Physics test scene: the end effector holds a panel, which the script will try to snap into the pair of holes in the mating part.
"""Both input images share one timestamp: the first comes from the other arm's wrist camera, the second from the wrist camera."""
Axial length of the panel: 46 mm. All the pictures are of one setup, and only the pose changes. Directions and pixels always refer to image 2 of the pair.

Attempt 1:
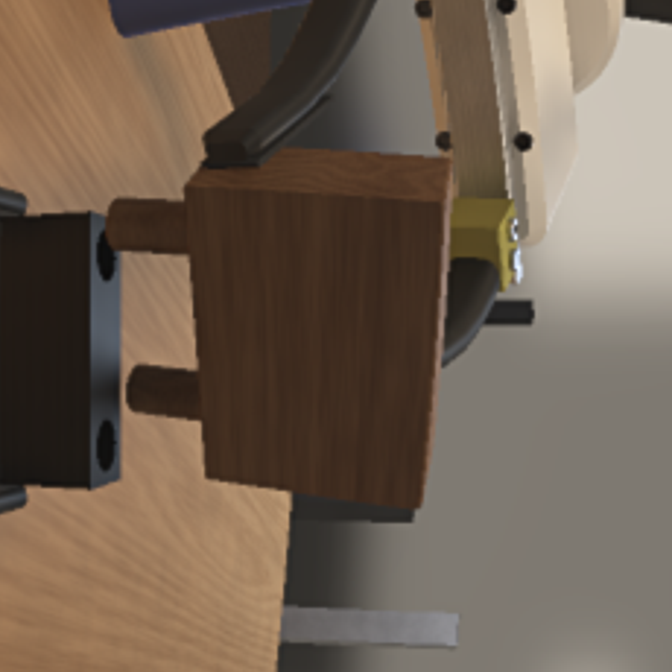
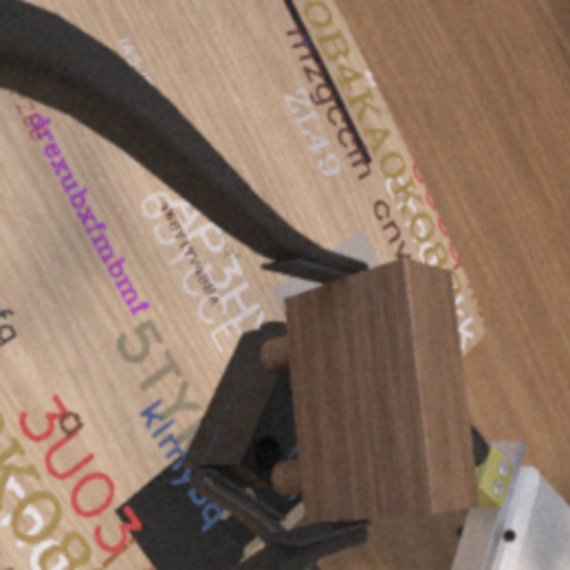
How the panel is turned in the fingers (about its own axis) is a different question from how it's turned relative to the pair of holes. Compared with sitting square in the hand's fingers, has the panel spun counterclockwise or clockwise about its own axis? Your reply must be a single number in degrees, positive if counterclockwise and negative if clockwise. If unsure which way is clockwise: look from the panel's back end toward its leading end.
0
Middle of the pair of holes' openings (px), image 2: [289, 401]
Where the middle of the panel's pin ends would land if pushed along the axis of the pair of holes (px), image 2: [272, 418]

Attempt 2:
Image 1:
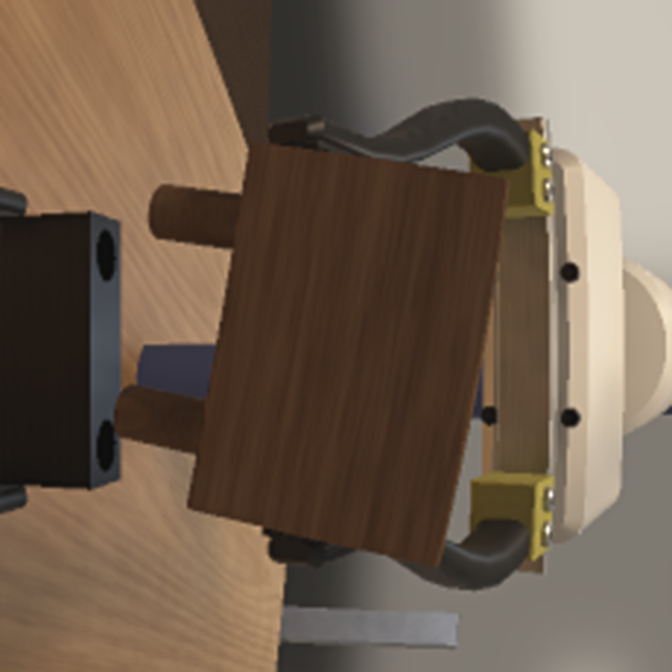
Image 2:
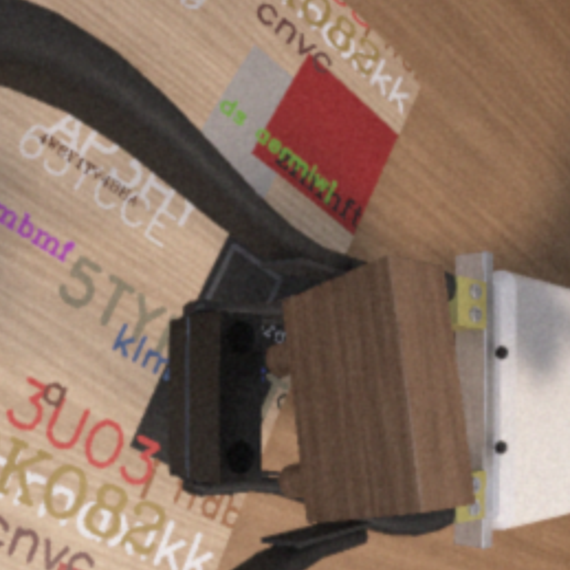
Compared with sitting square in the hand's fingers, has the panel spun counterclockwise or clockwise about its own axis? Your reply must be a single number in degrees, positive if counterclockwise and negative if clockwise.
0
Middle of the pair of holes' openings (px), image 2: [240, 397]
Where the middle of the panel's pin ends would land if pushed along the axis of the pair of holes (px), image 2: [264, 420]
